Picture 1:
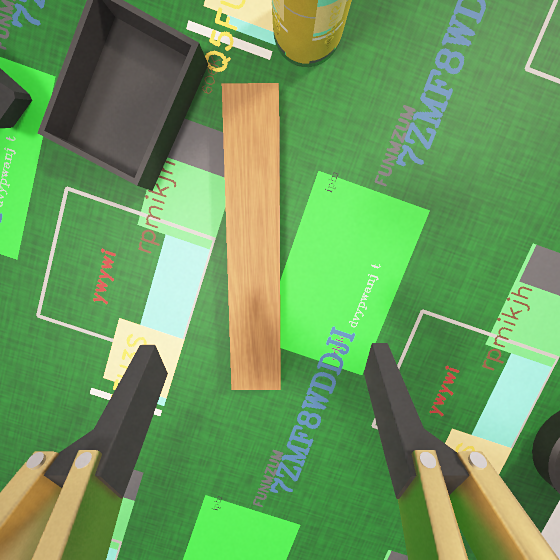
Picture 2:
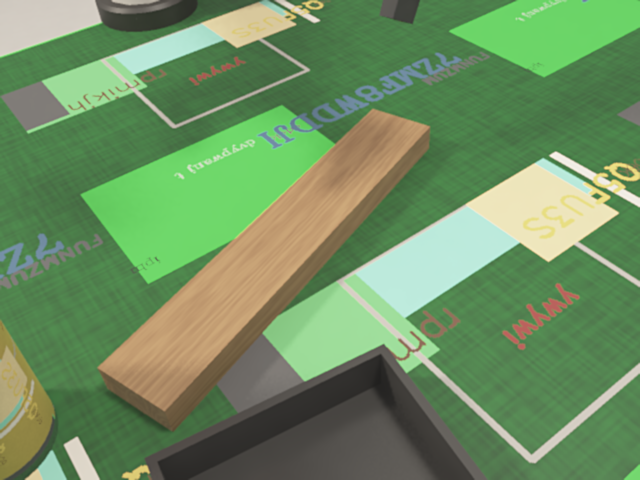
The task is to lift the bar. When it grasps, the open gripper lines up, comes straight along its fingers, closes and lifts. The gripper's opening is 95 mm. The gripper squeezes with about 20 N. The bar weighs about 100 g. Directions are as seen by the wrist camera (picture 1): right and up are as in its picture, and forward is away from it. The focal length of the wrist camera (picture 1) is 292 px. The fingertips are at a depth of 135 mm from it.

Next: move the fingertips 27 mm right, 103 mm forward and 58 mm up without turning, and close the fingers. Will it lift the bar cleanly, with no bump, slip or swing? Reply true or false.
false

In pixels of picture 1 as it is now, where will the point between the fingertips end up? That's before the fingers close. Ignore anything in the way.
[303, 253]

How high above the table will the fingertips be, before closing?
12 mm

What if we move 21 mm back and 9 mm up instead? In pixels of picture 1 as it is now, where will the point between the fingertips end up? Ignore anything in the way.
[261, 351]

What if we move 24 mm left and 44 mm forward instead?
[229, 340]

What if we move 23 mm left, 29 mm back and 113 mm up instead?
[198, 70]

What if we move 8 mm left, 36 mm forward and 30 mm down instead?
[254, 394]
